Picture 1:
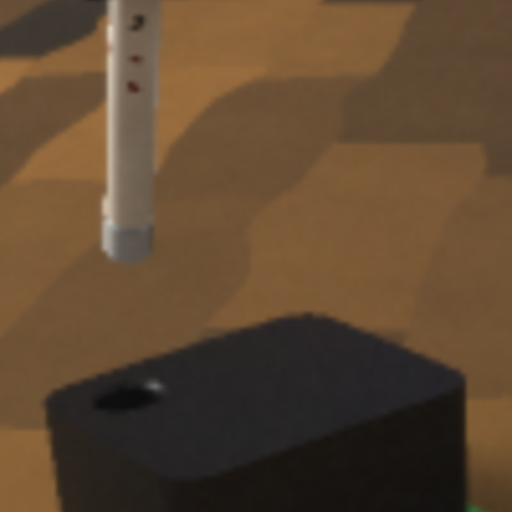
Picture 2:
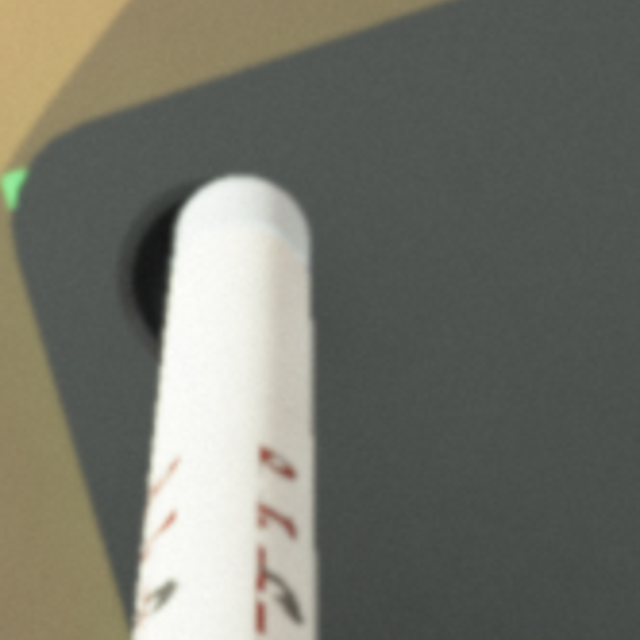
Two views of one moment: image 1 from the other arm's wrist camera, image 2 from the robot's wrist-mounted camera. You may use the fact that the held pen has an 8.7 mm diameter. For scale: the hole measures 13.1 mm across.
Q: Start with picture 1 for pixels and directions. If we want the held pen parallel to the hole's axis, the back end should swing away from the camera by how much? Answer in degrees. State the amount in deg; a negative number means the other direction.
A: 25
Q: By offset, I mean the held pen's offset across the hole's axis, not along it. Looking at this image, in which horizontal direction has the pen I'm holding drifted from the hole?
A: To the right.
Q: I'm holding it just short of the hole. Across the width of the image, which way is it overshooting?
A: To the right.
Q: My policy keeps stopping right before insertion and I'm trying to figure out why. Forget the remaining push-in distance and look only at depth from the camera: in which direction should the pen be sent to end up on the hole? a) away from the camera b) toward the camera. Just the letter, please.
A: b
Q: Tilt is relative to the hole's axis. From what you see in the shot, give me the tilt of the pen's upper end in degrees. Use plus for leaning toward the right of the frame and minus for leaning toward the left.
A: 5°
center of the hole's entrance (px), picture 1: (128, 395)
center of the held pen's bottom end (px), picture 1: (129, 251)
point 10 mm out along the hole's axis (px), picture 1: (122, 348)
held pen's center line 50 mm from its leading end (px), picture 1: (134, 34)
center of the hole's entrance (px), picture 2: (214, 277)
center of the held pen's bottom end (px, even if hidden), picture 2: (243, 235)
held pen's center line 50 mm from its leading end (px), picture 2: (226, 602)
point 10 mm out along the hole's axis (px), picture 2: (207, 268)
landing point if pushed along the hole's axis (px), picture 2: (258, 265)
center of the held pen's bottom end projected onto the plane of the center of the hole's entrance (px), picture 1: (144, 390)
